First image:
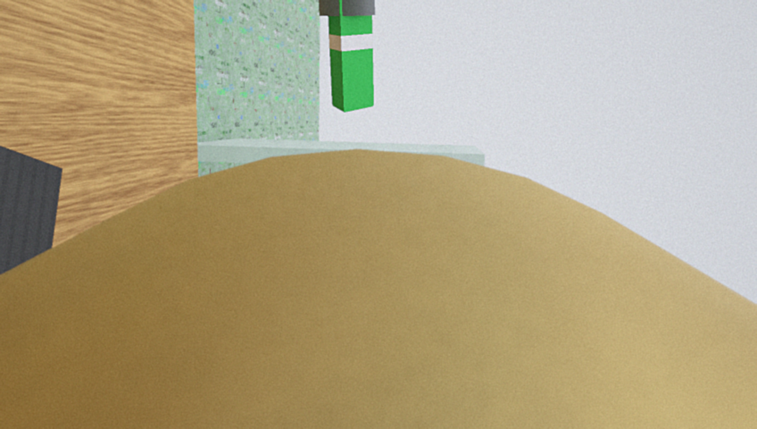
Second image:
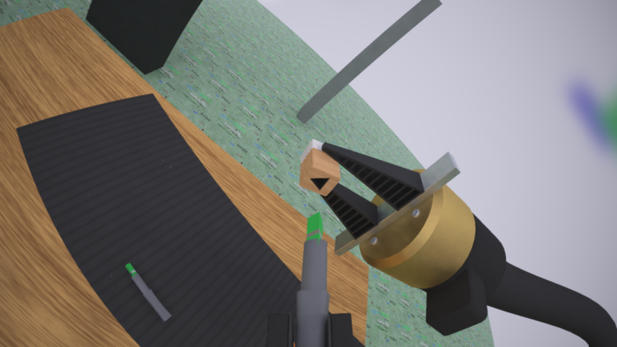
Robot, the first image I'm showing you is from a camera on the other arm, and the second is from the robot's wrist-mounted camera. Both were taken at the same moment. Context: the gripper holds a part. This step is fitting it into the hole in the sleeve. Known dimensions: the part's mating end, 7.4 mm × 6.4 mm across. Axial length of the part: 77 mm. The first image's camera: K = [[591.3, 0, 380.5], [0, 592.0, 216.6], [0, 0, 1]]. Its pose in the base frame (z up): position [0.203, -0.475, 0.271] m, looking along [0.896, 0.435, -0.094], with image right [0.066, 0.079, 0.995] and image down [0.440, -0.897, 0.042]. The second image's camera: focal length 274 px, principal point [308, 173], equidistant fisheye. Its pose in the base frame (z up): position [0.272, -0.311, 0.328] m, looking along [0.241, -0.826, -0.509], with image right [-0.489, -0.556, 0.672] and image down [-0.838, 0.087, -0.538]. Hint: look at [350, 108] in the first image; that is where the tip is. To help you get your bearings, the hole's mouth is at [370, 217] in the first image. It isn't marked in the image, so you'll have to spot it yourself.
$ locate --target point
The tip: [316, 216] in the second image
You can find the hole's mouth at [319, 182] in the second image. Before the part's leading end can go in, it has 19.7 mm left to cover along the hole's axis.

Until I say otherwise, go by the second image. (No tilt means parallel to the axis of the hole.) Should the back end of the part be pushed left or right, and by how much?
Right, 2°

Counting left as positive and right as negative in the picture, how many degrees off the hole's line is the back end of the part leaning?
2°

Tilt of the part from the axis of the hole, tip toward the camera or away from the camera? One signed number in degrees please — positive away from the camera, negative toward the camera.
0

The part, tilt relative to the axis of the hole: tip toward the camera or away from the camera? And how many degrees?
0°

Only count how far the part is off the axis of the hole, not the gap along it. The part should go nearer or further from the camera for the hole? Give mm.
Nearer, 3 mm.

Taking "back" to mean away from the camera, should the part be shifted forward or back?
forward

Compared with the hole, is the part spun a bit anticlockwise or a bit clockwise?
anticlockwise

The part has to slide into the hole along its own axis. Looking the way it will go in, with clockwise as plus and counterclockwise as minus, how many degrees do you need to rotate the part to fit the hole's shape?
+42°
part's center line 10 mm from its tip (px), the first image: [347, 46]
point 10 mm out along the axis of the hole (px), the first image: [370, 163]
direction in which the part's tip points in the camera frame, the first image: [0.02, 0.94, 0.34]
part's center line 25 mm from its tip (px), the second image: [314, 264]
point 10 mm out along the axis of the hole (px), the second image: [320, 196]
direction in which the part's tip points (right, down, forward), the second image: [0.05, -0.68, 0.73]
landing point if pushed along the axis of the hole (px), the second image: [316, 186]
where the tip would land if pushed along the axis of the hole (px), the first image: [350, 217]
